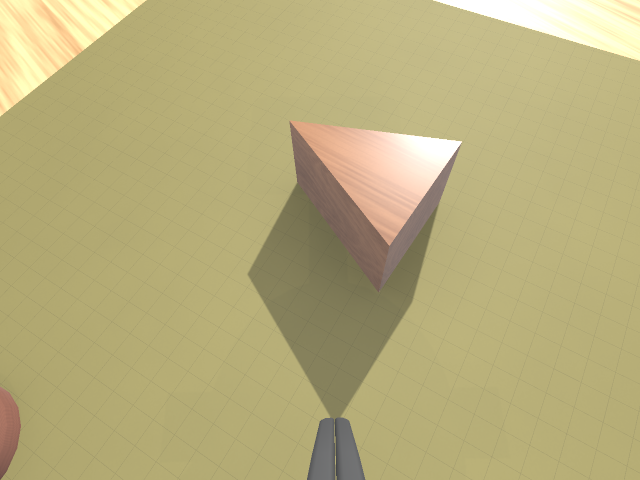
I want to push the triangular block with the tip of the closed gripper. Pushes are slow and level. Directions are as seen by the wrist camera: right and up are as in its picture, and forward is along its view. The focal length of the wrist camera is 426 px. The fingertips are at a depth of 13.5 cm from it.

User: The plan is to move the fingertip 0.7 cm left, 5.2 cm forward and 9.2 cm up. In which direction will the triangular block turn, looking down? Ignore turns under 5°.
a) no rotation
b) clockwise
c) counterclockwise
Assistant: b

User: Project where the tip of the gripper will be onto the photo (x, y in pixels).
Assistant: (314, 162)

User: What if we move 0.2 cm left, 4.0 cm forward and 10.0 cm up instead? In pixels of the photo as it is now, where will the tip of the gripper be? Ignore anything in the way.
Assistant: (327, 138)

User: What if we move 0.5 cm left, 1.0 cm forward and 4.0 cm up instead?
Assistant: (319, 293)

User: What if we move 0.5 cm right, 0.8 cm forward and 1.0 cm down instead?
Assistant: (349, 444)

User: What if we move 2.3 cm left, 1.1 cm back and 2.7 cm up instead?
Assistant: (257, 347)

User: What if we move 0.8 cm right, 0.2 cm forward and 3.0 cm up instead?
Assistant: (360, 328)
